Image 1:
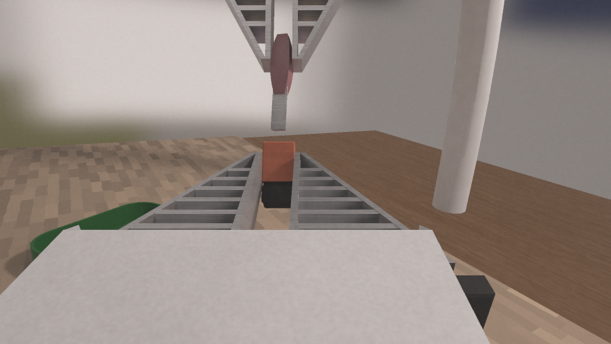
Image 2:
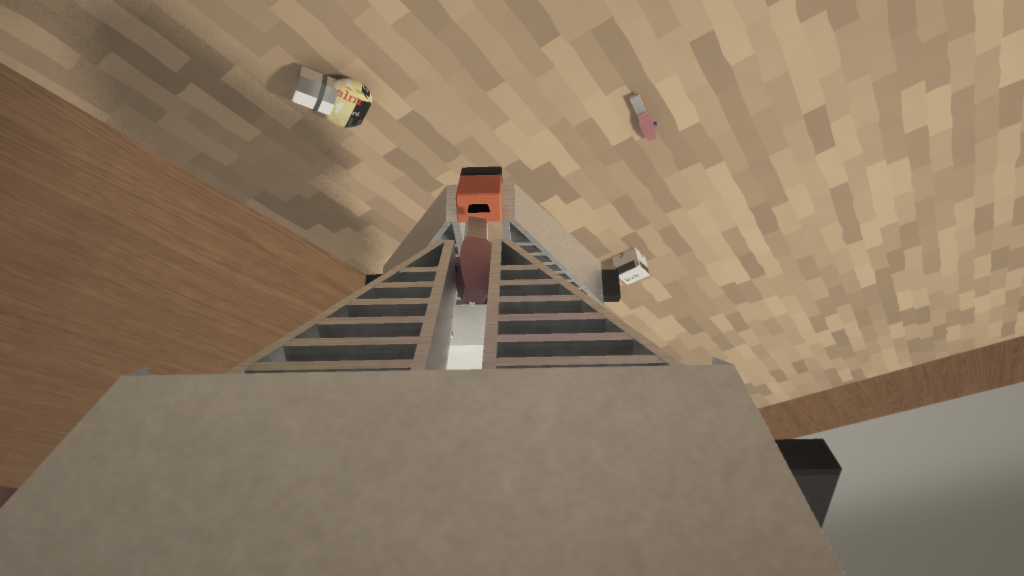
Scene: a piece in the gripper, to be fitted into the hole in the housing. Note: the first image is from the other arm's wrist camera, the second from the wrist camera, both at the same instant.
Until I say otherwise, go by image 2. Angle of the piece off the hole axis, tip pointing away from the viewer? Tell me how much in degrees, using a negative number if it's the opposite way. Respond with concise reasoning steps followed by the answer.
If it were straight, the piece would be seen about 24° from end-on
It's seen about 23° from end-on
Its back end leans 24 - 23 = 1° toward the viewer, so its tip points away from the viewer
Final answer: 1

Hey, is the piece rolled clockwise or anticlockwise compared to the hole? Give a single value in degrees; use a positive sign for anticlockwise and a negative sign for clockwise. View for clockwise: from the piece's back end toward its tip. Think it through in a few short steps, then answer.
Across its tip, its midline runs from (466, 219) to (488, 223)
Matched to the hole, that would run from (466, 221) to (488, 220)
So it's rolled about 13° clockwise
Final answer: -13

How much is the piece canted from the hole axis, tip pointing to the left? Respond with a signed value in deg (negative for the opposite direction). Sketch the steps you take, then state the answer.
Tip at (477, 221)
30 mm back along its center line: (474, 275)
If it were straight, that would be at (470, 276)
The difference has a component of 4.6 px to the right
At about 4.67 px/mm, that's 4.6 / 4.67 = 1.0 mm
Its back end leans asin(1.0 / 30) = 2° that way, so its tip points to the left
Final answer: 2

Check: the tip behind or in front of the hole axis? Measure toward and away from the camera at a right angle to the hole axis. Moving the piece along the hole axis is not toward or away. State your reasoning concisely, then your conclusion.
Image 2: tip at (477, 221), hole at (478, 208)
Image 1: tip at (278, 130), hole at (279, 144)
Let g be the gap along the axis, d the offset away from image 2's camera, and s the offset to the right in image 2
s ≈ 0.1 mm
In image 2 it looks 3.3 mm out along the axis: 0.38 g + 0.93 d = 3.3
In image 1 it looks 5.2 mm out along the axis: 0.97 g + 0.24 d + 0.06 s = 5.2
Solving: g = 5.0 mm, d = 1.5 mm
Final answer: Behind
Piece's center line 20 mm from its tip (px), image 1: (281, 80)
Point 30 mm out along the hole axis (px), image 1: (280, 69)
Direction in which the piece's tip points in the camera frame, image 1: [-0.03, 0.98, -0.18]
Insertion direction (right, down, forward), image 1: [0.00, 0.99, -0.17]
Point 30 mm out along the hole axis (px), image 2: (471, 259)
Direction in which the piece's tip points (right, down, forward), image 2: [-0.03, -0.49, 0.87]
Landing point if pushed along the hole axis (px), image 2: (478, 213)
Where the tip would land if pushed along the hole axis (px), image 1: (278, 143)

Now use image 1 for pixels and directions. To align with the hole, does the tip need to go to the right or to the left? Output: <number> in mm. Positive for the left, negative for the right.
-0.3

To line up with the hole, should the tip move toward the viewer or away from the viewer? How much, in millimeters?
Away, 1.5 mm

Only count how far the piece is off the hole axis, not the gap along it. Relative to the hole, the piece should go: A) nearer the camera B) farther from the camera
B
